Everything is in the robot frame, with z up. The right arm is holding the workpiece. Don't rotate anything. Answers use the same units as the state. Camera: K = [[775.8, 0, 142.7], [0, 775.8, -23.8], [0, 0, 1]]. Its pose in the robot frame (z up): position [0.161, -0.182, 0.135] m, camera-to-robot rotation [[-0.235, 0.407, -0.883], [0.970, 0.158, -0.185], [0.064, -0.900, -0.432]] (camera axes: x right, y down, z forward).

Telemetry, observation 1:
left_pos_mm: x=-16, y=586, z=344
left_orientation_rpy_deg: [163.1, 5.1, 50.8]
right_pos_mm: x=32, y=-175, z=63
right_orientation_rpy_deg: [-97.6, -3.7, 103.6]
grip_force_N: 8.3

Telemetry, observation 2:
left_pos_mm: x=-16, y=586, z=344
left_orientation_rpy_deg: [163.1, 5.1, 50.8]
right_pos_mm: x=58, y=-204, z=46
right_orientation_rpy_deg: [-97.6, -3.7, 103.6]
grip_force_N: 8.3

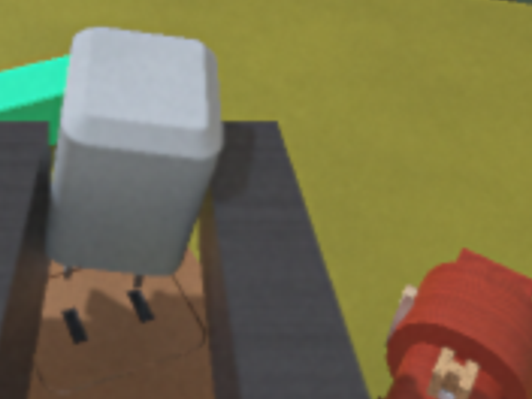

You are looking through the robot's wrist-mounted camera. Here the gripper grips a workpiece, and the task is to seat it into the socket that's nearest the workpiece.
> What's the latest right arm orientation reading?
[-97.6, -3.7, 103.6]
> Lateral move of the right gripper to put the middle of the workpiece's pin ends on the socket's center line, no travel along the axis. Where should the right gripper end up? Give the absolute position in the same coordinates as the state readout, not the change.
x=63, y=-201, z=46
